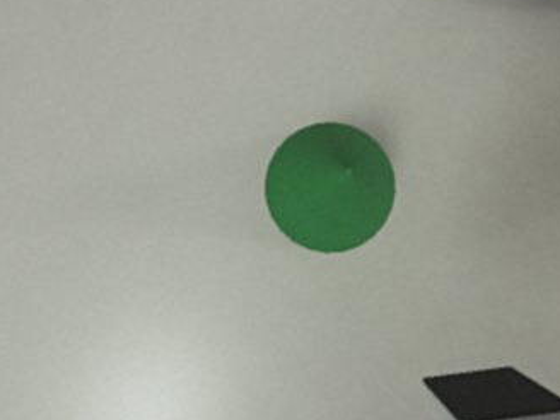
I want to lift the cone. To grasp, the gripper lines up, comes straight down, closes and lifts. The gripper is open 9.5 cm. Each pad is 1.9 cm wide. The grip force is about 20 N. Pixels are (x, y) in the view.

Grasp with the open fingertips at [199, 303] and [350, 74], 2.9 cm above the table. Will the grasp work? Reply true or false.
false
